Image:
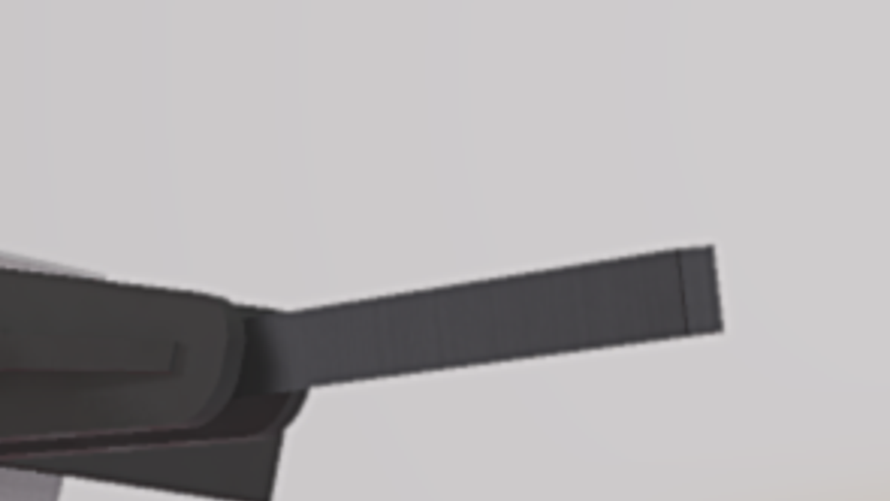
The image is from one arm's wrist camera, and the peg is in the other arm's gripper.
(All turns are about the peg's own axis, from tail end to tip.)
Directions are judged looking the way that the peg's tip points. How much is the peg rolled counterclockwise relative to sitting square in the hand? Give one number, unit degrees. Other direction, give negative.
-16
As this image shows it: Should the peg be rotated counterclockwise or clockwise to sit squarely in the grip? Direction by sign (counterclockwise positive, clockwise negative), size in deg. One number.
-16
